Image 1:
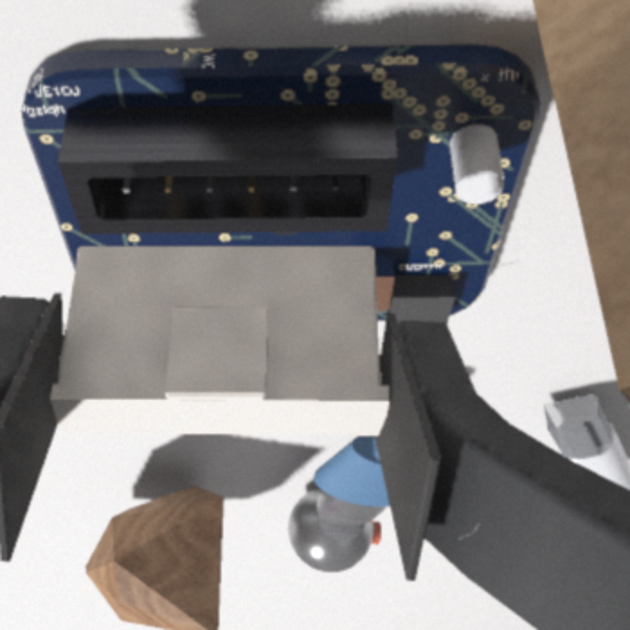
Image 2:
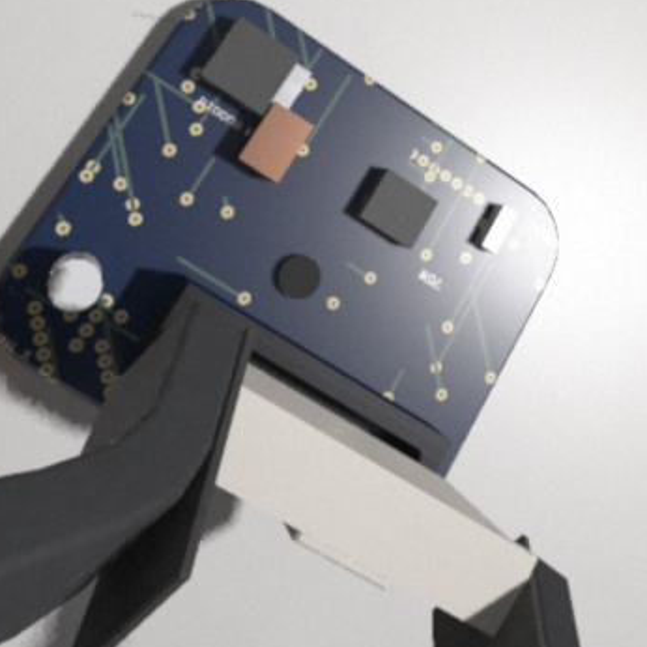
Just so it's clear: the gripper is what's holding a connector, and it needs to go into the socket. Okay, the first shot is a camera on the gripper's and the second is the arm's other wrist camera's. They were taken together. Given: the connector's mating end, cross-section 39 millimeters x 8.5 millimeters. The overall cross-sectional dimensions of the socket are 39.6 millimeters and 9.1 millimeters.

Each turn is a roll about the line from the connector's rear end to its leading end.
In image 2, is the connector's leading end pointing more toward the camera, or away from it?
Away
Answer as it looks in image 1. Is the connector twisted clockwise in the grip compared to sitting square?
No
